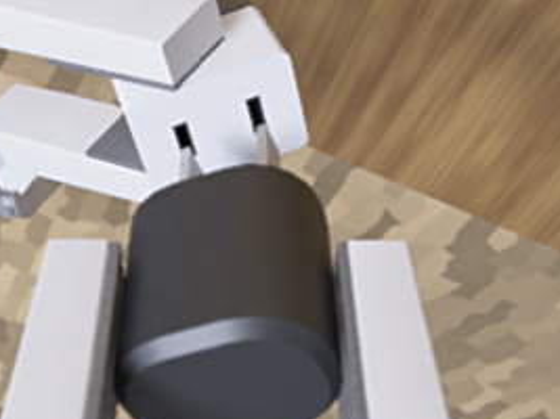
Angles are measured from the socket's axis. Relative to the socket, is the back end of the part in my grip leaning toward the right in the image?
No
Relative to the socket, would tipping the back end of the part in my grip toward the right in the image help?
Yes
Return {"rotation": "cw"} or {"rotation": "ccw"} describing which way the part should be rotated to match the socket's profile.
{"rotation": "cw"}
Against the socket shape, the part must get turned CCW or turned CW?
CW
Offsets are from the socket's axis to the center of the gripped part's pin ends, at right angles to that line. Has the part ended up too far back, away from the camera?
No
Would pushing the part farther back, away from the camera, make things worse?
No
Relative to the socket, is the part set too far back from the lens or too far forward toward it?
Too far forward toward the lens, 2.7 mm.
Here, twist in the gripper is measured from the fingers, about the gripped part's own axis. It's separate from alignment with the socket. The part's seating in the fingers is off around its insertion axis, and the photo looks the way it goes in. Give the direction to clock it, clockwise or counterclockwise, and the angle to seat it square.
clockwise, 22°
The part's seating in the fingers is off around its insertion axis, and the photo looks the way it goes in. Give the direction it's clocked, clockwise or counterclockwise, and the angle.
counterclockwise, 22°
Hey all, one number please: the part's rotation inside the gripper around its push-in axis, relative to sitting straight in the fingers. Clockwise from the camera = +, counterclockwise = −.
-22°
